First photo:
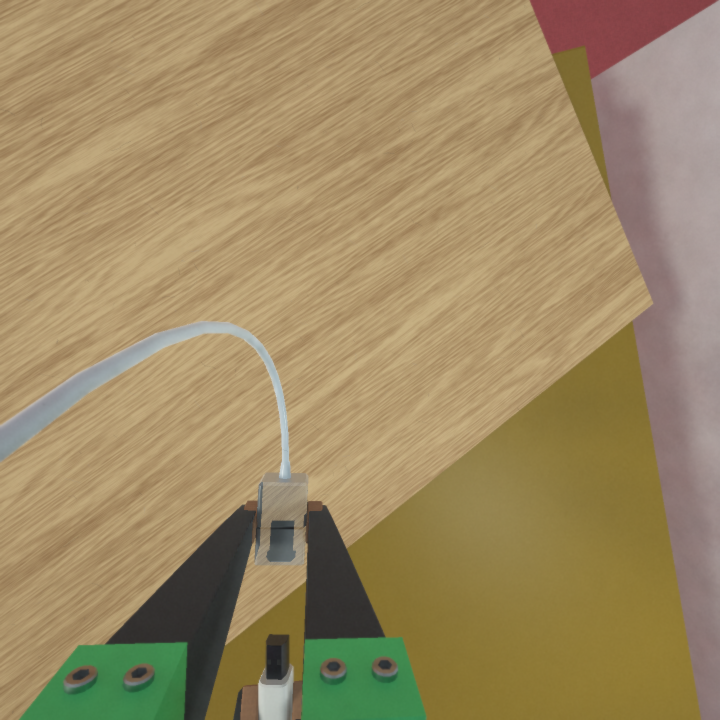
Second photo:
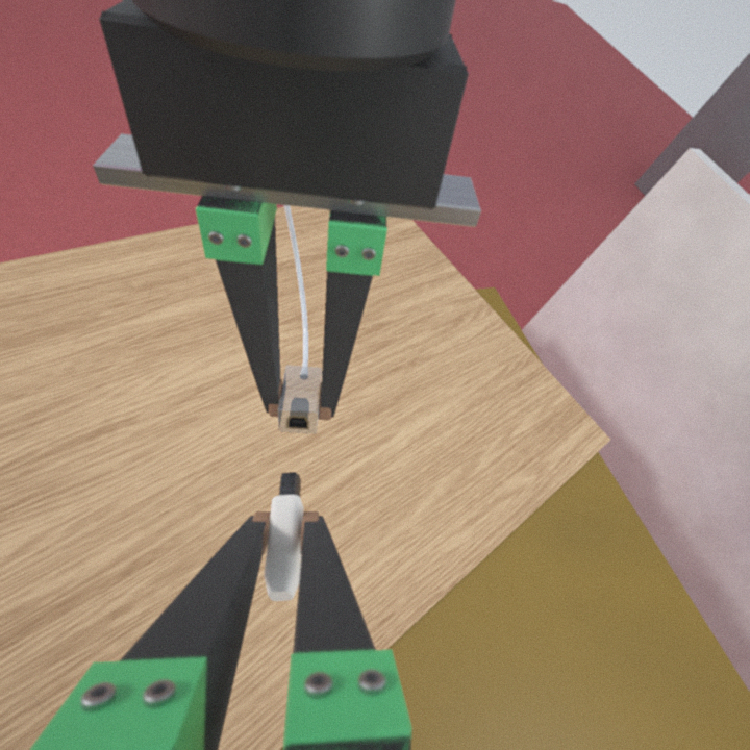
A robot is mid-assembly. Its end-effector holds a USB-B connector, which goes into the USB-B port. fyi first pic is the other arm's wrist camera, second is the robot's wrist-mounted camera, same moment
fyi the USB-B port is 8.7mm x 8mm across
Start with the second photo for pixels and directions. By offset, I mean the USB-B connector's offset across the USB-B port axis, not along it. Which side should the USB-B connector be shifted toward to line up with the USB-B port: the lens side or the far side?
the far side

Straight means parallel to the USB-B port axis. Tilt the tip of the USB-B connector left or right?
Right

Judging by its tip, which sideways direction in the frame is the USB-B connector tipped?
Left

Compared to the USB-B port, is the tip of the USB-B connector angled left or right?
Left.

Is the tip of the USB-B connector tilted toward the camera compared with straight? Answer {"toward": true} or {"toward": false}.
{"toward": false}

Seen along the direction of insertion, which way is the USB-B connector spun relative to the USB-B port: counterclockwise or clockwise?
It's spun counterclockwise.

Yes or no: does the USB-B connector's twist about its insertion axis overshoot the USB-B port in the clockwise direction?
No

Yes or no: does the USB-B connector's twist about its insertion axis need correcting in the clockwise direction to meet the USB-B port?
Yes
